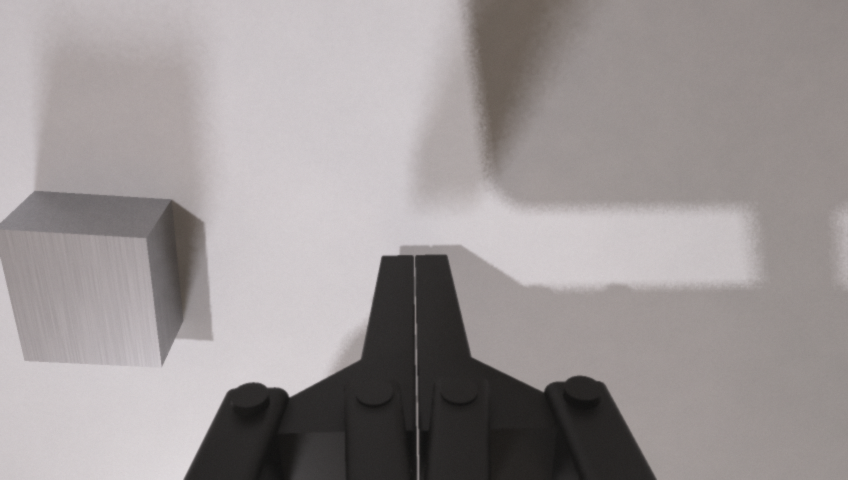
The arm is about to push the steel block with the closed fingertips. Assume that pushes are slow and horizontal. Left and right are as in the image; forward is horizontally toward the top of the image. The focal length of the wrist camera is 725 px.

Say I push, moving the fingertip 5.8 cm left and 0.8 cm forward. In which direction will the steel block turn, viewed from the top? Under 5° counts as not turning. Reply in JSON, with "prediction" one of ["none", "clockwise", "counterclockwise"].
{"prediction": "counterclockwise"}

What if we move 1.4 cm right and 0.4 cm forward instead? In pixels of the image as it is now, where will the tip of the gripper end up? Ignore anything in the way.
(498, 259)
